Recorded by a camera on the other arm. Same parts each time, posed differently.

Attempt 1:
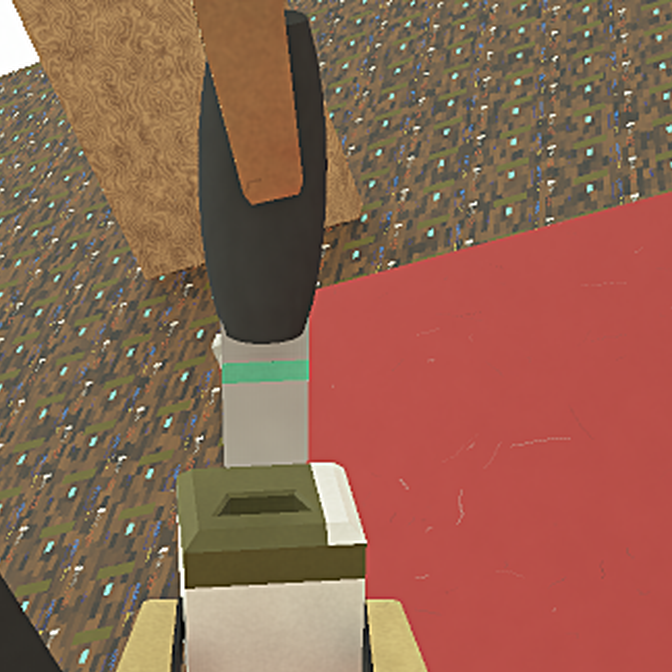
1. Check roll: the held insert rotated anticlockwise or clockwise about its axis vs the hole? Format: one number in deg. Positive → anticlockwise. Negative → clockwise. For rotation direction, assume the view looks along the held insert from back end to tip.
0.0
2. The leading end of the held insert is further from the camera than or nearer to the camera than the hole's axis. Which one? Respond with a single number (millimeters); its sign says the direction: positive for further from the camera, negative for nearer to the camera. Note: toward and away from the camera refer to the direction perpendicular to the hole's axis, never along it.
0
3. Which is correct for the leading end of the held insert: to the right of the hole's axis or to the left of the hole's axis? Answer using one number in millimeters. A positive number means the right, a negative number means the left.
0
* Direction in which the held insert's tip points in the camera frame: [0.00, 0.84, 0.54]

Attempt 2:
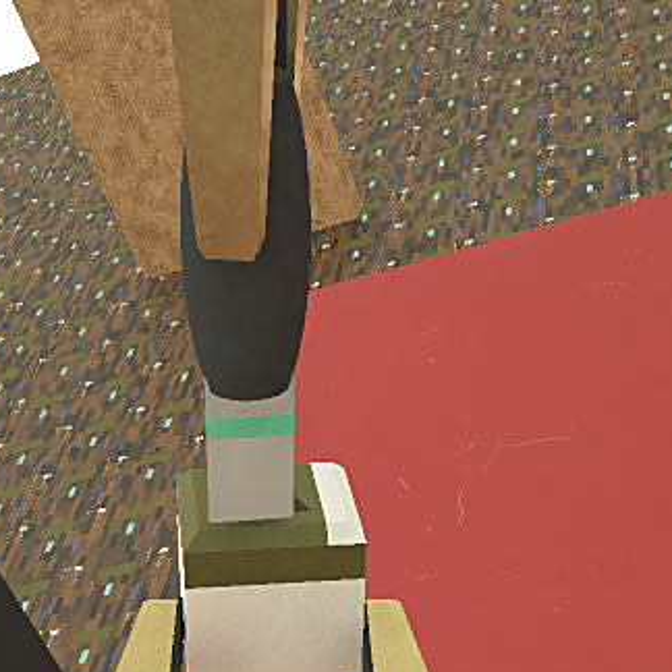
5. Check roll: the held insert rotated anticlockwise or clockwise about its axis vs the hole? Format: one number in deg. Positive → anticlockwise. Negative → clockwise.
2.2
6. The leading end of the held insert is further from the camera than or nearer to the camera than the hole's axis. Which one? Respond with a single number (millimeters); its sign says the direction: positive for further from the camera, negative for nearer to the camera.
-6
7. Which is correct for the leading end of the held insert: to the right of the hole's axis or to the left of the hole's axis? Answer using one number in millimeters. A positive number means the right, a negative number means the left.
-2
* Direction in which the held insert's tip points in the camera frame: [0.00, 0.84, 0.54]

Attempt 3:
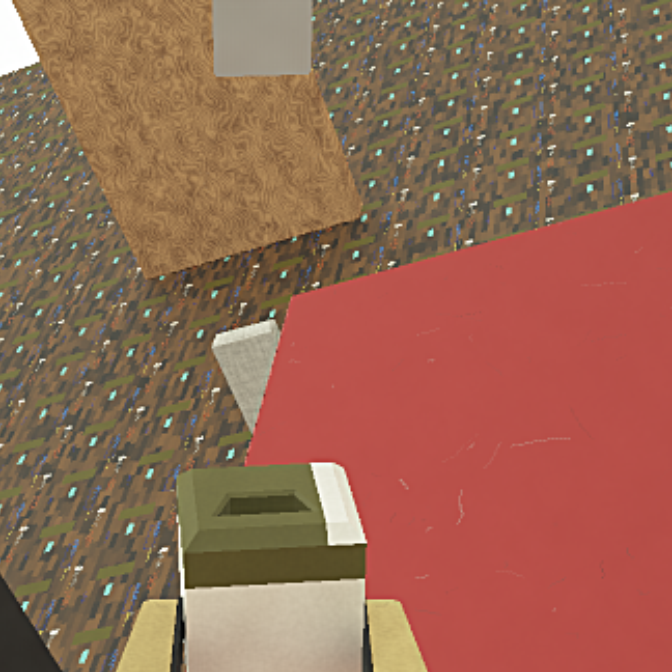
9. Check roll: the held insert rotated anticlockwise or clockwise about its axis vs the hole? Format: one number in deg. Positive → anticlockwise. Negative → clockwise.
0.0
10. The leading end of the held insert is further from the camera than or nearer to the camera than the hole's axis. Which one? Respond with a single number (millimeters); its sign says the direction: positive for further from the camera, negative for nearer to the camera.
0
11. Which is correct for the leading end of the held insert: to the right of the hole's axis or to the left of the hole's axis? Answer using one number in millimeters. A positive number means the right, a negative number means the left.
0
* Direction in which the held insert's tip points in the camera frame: [0.00, 0.84, 0.54]

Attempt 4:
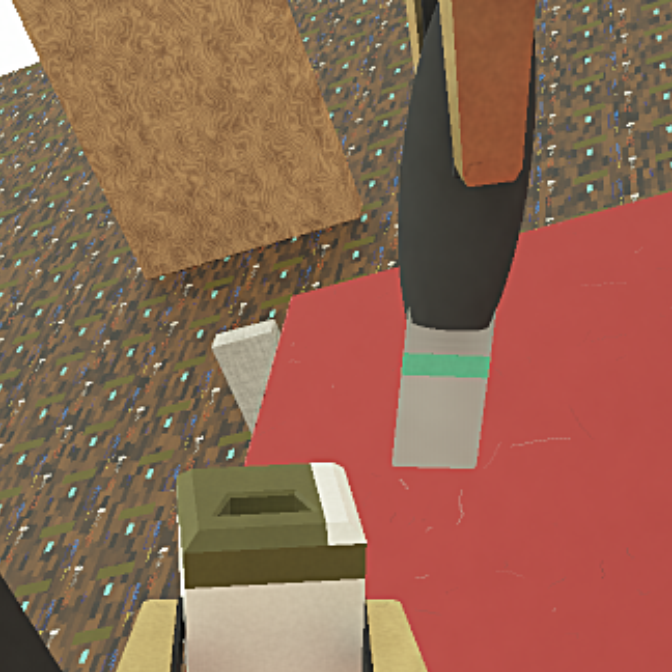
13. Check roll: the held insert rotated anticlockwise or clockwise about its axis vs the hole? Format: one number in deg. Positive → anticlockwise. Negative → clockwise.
0.0
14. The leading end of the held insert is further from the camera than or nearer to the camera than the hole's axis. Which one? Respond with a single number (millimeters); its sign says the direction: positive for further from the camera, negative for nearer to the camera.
-3
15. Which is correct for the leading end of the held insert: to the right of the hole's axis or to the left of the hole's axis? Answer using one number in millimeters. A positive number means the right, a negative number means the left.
21
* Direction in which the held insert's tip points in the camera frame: [-0.07, 0.92, 0.39]

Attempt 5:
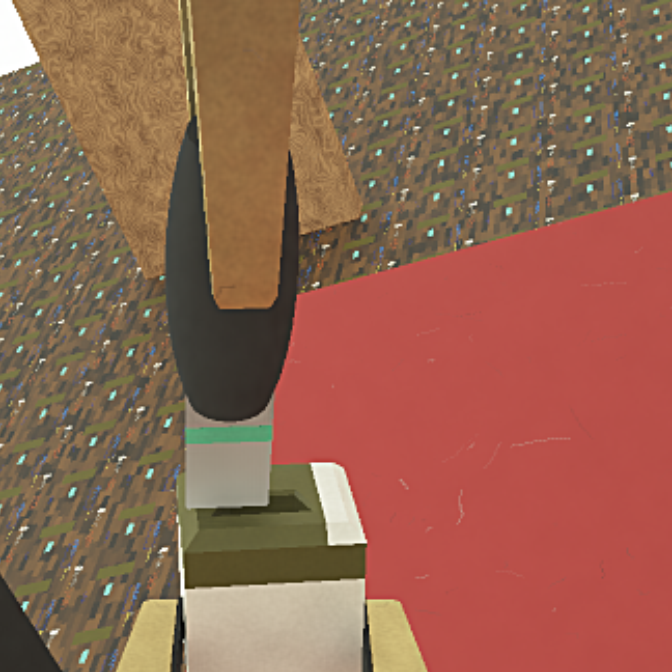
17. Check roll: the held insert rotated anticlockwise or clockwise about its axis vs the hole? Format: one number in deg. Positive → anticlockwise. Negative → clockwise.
0.0
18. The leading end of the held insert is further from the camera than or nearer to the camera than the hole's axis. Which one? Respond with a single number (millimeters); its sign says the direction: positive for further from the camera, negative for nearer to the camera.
0
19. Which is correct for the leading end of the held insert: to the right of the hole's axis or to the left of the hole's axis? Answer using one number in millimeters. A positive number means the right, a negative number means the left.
-5
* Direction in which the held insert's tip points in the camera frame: [-0.04, 0.64, 0.77]

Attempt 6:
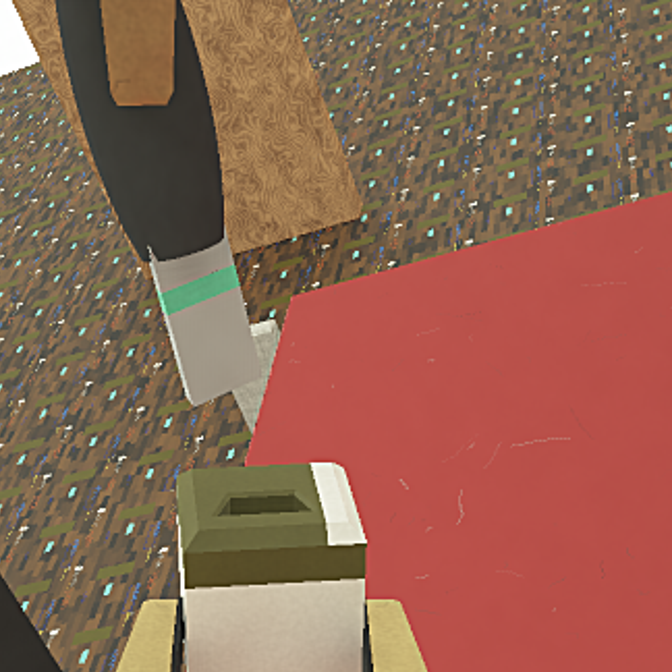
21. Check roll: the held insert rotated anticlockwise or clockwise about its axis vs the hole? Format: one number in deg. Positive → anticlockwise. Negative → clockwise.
31.3
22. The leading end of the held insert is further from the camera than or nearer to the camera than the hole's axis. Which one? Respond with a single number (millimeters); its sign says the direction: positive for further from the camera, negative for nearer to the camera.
-2
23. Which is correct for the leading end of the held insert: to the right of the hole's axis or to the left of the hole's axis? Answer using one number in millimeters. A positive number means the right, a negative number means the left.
-5
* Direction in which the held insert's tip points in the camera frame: [0.24, 0.88, 0.41]

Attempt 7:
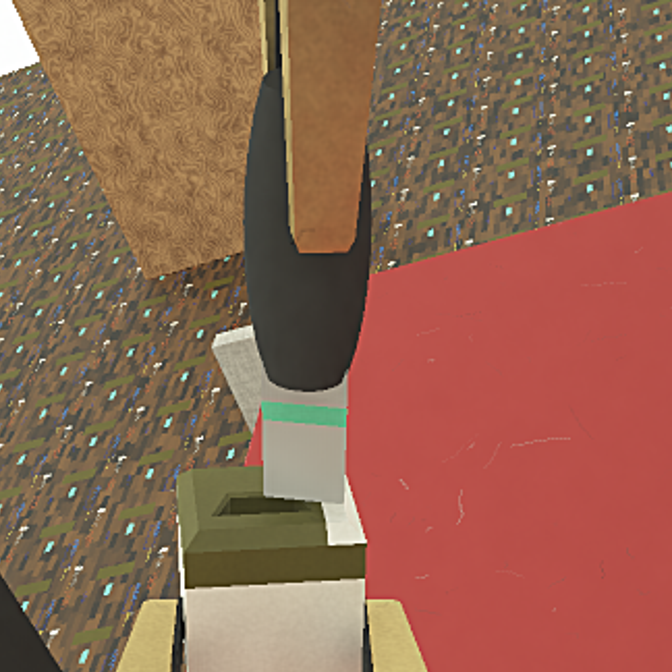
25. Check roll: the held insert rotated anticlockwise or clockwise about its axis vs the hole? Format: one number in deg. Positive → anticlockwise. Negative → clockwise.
-17.1
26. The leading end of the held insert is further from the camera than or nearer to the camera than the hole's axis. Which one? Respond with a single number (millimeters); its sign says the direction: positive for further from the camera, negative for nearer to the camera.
1
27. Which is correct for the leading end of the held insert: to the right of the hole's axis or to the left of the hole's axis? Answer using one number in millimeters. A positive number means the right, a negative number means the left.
6
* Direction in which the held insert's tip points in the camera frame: [0.01, 0.79, 0.61]

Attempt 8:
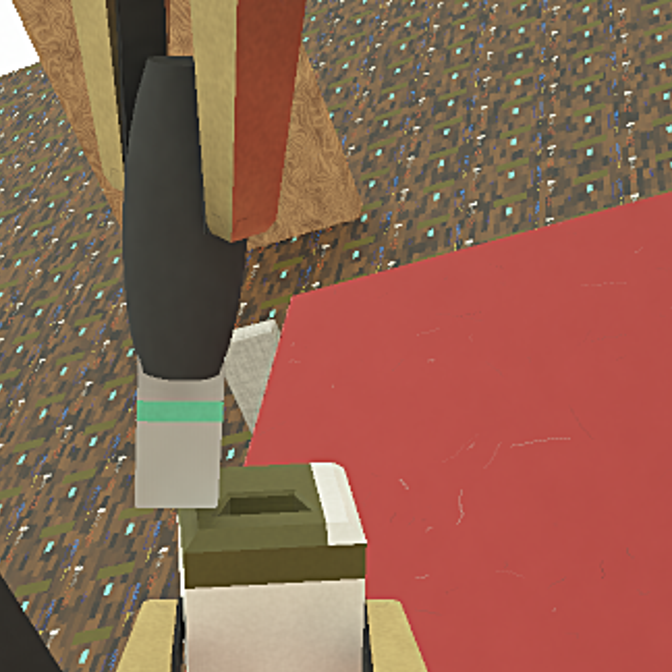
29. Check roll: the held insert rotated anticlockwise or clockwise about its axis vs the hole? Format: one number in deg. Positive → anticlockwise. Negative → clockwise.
2.5
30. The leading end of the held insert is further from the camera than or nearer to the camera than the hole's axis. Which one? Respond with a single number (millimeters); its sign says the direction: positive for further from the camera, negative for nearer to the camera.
-2
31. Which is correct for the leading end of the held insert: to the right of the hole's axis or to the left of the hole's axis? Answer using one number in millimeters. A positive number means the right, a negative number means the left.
-12
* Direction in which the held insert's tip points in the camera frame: [-0.06, 0.89, 0.44]
